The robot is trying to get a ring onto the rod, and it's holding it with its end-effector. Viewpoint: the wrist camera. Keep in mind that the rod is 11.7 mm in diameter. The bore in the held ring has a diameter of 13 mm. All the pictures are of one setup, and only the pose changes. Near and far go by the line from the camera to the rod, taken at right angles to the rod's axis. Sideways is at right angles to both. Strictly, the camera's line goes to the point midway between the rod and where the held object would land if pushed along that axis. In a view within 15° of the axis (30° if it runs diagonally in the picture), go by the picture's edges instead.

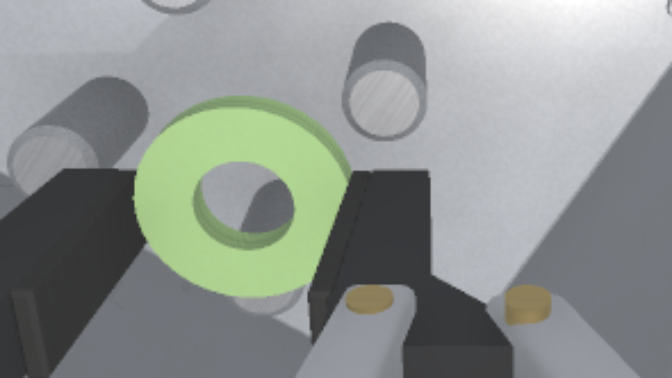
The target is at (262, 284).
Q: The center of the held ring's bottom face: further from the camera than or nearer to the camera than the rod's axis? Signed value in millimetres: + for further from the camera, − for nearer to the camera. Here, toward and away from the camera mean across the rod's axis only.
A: -14
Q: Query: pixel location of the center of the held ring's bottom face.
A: (251, 190)
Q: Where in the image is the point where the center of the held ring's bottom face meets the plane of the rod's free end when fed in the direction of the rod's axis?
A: (255, 182)
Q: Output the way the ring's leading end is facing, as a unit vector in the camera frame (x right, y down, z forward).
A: [-0.05, -0.39, 0.92]

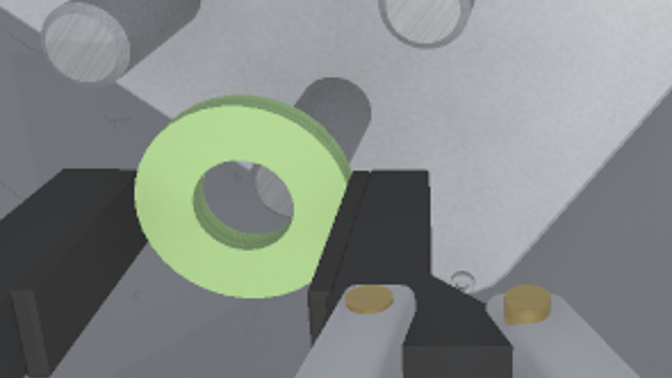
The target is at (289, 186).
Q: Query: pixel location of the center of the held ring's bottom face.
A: (252, 191)
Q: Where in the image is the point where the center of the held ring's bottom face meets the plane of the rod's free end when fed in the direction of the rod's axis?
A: (257, 183)
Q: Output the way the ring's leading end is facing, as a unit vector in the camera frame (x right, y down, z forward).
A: [-0.02, -0.37, 0.93]

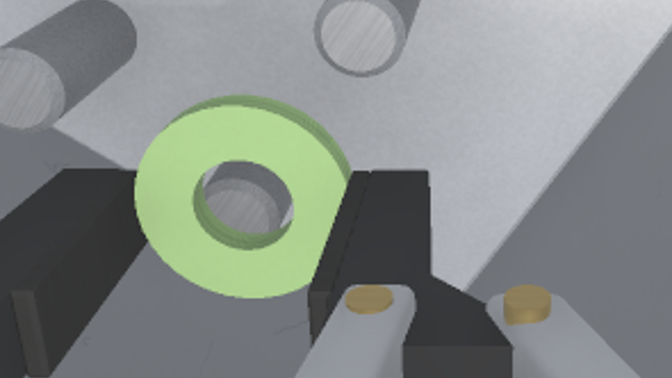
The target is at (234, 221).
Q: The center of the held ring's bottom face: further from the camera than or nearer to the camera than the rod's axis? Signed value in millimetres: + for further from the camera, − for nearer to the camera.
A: -5
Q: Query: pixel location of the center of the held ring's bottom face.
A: (252, 191)
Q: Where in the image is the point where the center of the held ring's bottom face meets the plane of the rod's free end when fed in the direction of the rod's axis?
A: (252, 190)
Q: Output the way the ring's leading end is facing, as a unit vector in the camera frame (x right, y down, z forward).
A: [-0.02, -0.37, 0.93]

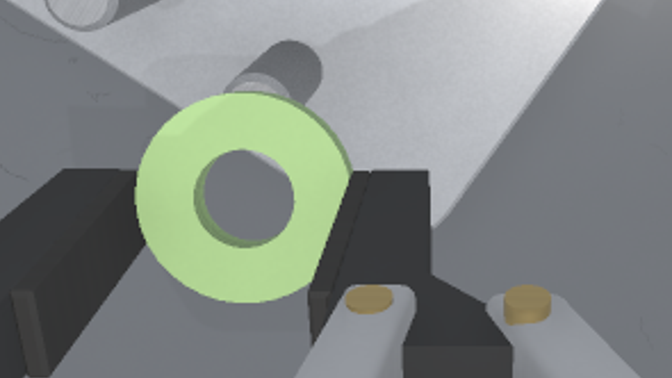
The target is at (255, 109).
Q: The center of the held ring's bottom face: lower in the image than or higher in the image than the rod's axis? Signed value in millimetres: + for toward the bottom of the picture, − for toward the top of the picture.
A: +4
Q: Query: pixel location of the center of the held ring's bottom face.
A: (252, 193)
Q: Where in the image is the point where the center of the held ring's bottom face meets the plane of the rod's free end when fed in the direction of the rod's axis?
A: (297, 130)
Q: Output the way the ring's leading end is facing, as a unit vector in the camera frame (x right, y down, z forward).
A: [-0.04, -0.10, 0.99]

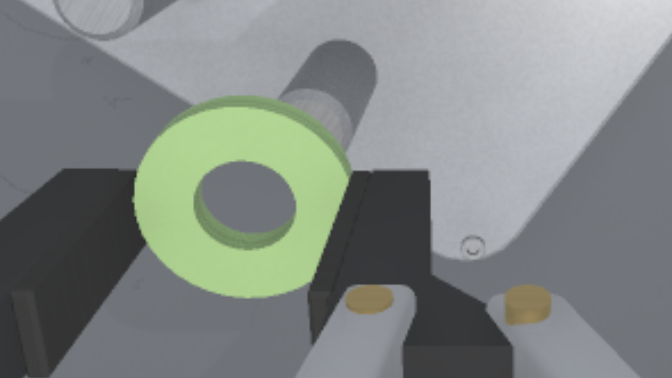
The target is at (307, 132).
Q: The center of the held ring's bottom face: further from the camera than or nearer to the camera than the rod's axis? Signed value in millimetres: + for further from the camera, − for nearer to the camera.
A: +10
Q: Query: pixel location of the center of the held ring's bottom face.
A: (251, 190)
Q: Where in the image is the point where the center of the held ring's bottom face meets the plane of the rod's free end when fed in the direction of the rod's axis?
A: (258, 178)
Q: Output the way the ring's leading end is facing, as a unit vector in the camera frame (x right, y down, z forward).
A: [-0.10, -0.38, 0.92]
